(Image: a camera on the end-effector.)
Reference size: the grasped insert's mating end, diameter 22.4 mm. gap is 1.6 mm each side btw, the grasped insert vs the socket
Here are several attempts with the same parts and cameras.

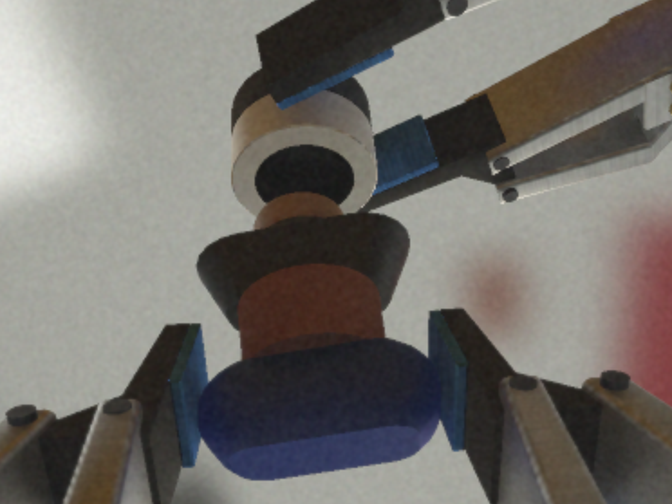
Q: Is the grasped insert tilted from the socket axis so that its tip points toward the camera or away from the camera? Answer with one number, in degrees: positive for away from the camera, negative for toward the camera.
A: 0
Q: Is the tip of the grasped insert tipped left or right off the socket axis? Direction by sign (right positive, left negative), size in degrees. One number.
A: -3

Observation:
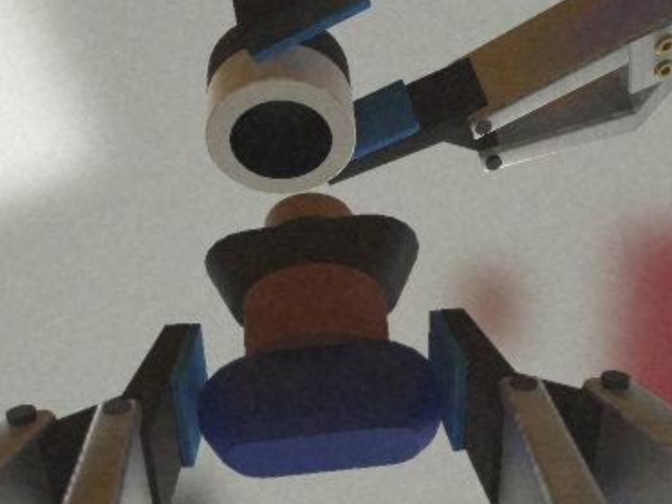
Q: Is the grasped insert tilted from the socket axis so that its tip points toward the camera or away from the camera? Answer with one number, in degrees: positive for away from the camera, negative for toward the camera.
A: 0
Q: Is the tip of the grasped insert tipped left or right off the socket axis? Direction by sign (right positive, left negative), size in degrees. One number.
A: 0

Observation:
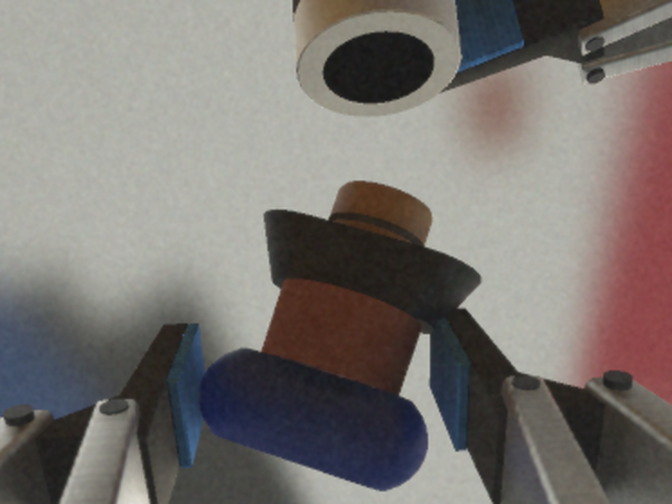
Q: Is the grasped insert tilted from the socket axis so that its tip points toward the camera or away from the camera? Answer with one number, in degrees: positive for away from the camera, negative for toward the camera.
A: -5
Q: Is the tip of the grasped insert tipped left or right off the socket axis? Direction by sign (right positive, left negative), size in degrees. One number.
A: 22

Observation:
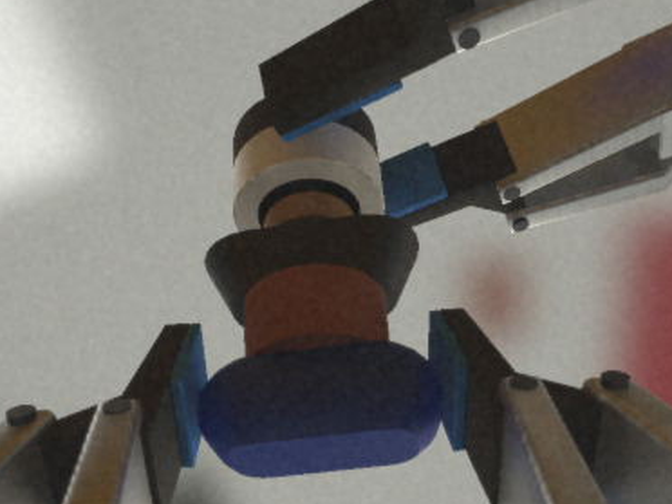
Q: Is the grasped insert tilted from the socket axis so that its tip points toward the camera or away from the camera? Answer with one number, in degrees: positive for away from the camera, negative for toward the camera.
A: 0
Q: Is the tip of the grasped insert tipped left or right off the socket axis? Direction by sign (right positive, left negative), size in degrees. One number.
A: 0
